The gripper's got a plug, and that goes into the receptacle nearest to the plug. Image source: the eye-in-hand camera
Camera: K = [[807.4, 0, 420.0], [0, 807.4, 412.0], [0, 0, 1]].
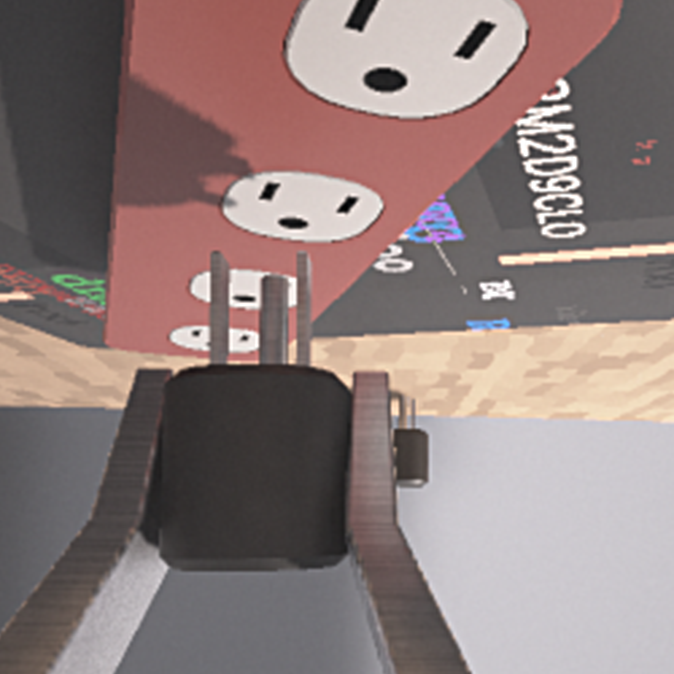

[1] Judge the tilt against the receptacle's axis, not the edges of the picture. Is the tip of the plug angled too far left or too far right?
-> Too far left

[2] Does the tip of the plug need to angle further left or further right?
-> Further right

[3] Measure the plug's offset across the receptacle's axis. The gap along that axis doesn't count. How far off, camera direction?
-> 2.2 mm too close to the camera.

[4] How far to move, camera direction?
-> 2.2 mm away from the camera.

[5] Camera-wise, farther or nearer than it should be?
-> Nearer

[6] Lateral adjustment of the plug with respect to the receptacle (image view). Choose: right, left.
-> Right
